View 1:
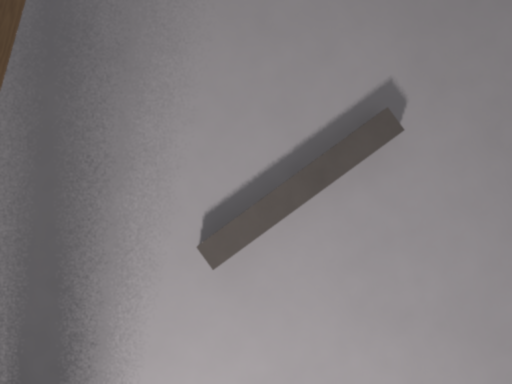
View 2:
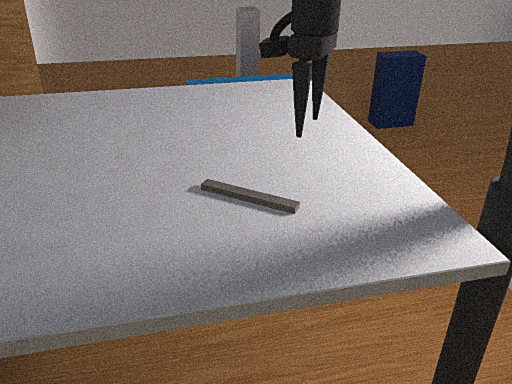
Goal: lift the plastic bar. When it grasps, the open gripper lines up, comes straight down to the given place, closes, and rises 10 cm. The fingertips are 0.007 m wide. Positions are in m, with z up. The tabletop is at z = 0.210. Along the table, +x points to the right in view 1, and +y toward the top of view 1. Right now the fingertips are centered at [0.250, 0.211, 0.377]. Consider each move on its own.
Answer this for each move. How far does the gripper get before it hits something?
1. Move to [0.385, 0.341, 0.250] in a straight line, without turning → All the way
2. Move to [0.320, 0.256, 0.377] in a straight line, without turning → All the way
